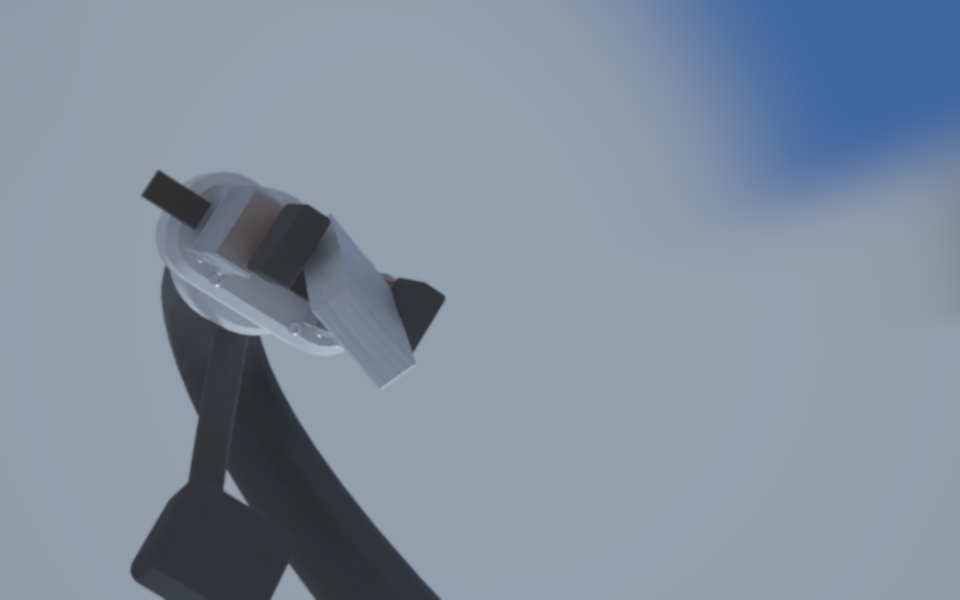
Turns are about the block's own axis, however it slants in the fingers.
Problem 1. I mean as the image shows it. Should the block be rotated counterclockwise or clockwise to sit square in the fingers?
Counterclockwise

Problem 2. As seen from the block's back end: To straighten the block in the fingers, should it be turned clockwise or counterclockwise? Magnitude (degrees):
Clockwise, 18°

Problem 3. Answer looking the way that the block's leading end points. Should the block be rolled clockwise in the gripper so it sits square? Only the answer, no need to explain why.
Yes

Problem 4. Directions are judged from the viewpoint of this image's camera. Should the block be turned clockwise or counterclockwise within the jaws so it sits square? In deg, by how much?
Counterclockwise, 18°
